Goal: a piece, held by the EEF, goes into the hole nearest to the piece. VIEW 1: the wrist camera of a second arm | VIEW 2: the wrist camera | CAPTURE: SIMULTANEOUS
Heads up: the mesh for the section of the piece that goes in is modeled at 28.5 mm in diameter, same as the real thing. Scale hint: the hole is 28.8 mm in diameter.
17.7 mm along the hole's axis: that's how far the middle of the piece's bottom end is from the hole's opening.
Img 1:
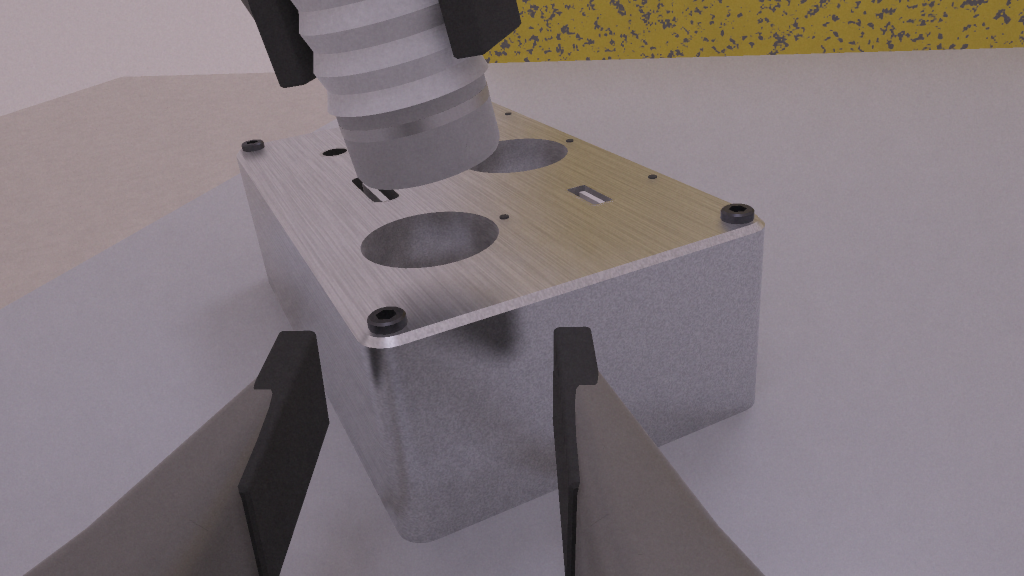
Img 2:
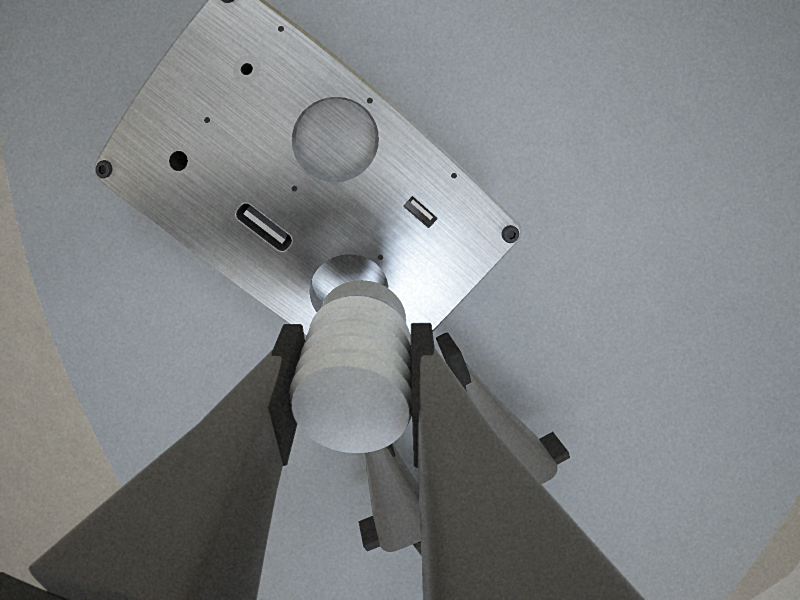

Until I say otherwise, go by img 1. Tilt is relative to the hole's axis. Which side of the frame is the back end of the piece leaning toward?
Left

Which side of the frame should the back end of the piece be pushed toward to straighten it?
Right

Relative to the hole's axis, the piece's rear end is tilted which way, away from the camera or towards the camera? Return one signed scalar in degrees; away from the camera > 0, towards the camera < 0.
0

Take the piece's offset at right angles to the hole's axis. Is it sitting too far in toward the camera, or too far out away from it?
Too far in toward the camera

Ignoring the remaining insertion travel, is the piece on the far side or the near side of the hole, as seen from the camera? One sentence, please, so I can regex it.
It is on the near side.

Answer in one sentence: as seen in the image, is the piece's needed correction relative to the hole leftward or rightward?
Its needed correction is leftward.

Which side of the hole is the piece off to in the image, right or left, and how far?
Right, 2.3 mm
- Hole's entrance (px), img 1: (429, 237)
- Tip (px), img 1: (430, 159)
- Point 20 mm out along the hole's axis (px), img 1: (415, 144)
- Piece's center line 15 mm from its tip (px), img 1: (407, 84)
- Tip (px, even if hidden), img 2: (362, 317)
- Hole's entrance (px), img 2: (349, 292)
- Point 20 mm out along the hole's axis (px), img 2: (350, 315)
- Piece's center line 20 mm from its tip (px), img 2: (358, 352)
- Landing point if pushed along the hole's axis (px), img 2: (360, 297)
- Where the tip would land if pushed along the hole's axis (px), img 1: (442, 243)

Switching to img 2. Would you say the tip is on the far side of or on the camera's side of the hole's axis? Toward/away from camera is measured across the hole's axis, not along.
Far side
